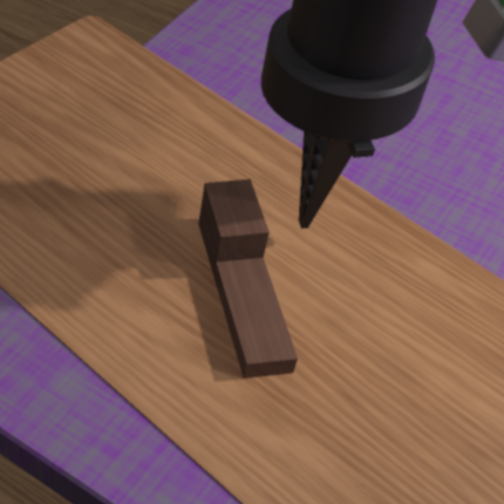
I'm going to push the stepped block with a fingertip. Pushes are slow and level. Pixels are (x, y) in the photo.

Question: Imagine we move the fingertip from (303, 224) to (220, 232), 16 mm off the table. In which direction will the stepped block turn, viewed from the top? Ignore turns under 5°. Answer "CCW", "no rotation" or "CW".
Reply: CCW

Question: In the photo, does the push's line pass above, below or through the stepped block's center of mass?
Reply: Above it

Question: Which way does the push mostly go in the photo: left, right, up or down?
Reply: left
